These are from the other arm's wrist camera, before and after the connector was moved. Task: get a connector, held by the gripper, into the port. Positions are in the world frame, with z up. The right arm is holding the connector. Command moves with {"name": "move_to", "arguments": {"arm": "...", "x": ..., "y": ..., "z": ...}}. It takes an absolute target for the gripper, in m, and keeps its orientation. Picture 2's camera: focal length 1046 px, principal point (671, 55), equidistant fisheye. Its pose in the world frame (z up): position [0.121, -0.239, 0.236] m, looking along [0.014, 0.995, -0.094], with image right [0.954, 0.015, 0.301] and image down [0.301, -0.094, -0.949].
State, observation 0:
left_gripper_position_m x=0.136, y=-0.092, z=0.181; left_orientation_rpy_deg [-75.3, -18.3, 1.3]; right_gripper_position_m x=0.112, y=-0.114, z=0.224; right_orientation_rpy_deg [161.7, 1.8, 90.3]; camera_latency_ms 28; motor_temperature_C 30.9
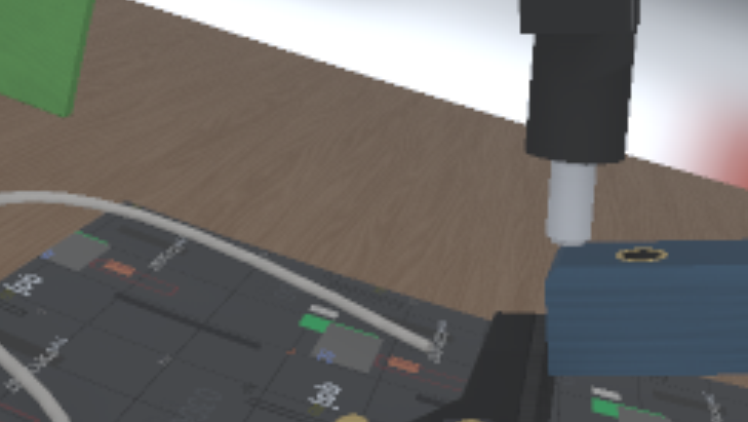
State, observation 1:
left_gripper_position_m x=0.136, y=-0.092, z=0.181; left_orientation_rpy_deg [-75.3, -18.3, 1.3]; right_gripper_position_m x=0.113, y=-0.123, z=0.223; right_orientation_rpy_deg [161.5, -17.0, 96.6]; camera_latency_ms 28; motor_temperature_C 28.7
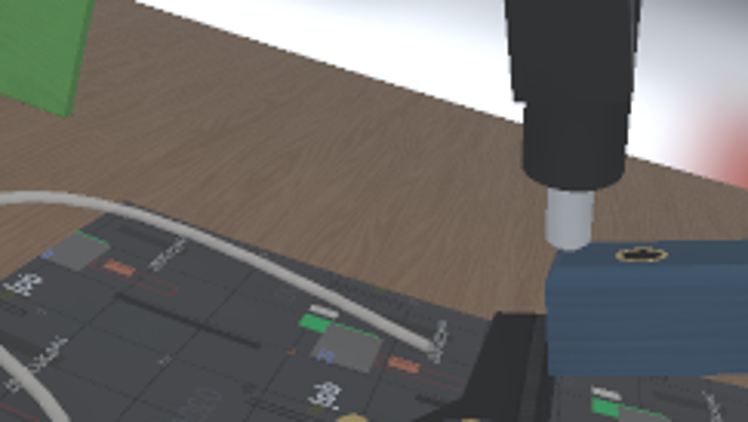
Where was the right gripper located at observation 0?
x=0.112, y=-0.114, z=0.224

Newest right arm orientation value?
[161.5, -17.0, 96.6]

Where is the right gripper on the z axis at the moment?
0.223 m
